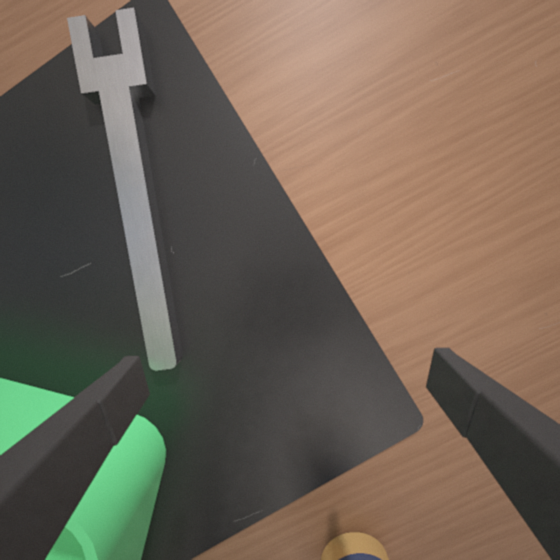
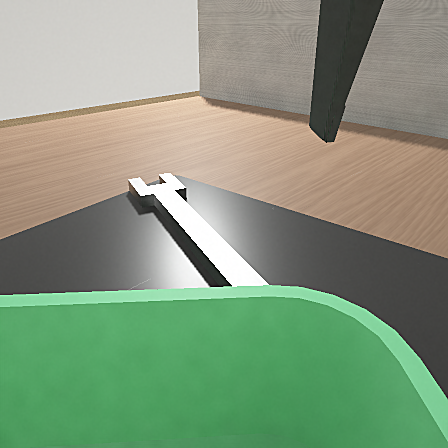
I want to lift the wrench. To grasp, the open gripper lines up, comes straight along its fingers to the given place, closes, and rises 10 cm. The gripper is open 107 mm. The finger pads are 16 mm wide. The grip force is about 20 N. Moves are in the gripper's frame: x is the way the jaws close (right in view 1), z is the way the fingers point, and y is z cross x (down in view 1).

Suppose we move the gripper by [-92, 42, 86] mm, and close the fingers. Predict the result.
It swings in the fingers, since they grip too far from its center of mass.

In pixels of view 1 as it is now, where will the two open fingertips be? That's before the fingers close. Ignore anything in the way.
[97, 343] and [234, 339]

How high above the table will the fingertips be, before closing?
9 mm

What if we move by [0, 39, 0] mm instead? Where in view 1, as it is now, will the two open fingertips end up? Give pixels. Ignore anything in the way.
[165, 446] and [412, 441]

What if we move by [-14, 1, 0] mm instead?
[109, 379] and [389, 372]
